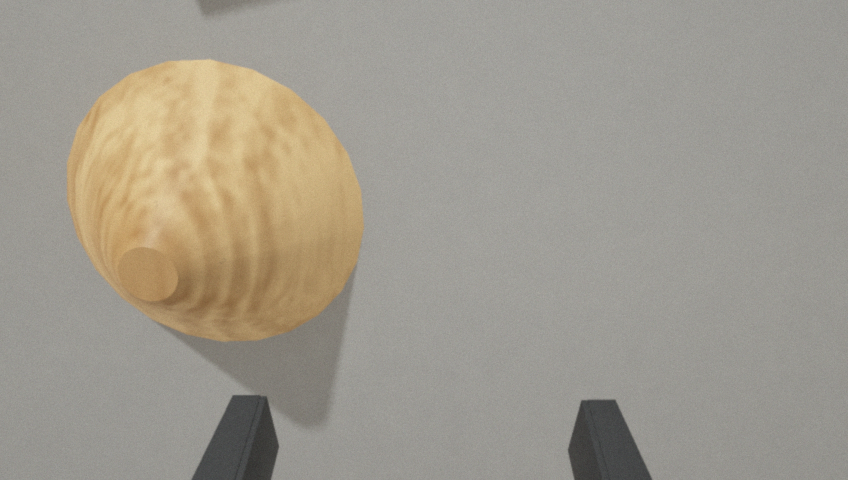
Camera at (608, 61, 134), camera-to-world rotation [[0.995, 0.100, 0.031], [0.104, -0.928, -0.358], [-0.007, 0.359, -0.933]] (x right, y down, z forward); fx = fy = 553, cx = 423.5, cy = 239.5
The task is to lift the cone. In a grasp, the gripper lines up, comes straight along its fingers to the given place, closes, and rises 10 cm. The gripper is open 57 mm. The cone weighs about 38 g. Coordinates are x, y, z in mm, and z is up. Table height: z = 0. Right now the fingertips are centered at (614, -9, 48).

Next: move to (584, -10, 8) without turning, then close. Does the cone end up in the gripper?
No

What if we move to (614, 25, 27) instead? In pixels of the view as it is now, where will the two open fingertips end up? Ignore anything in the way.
(302, 219) and (581, 222)

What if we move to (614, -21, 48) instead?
(273, 470) and (561, 474)
